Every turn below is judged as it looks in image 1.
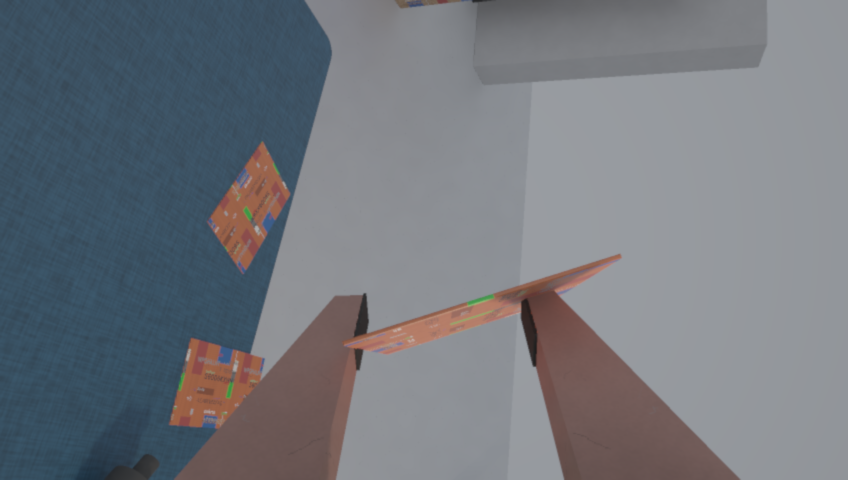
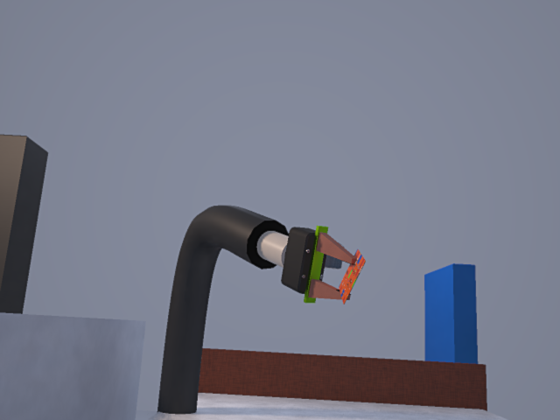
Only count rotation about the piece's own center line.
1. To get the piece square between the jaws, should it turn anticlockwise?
no
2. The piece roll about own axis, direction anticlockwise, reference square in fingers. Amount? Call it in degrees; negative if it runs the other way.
16.0
